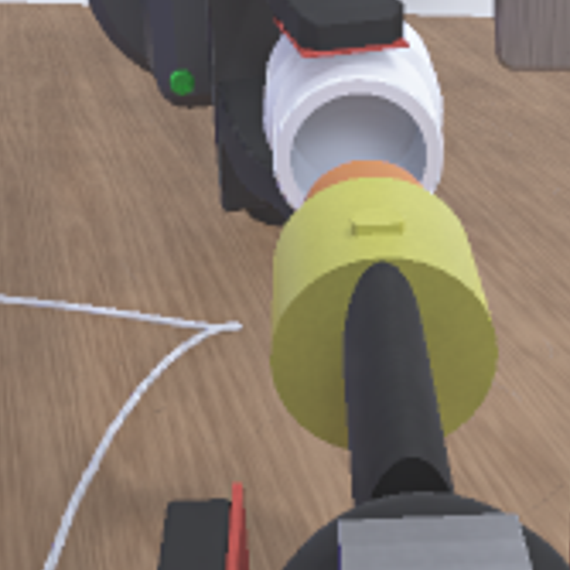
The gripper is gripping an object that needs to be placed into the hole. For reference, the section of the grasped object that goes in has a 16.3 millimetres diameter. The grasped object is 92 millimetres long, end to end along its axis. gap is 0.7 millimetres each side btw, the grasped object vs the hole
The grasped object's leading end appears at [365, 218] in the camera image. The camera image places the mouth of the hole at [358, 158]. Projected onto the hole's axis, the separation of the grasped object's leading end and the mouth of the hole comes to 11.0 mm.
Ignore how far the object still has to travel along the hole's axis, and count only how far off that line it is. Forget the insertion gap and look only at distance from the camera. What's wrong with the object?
Too far from the camera.
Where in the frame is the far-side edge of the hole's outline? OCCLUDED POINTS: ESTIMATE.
[366, 220]
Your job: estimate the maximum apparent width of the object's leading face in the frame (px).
126 px
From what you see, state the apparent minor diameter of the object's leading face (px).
114 px
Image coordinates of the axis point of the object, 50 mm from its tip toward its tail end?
[396, 454]
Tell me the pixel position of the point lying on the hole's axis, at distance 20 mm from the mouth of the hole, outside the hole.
[366, 222]
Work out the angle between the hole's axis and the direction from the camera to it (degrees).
22°
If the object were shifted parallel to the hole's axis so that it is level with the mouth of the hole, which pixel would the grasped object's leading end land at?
[361, 184]
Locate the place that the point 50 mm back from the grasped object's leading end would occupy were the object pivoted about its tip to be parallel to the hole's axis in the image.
[395, 456]
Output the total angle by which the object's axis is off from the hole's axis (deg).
0°
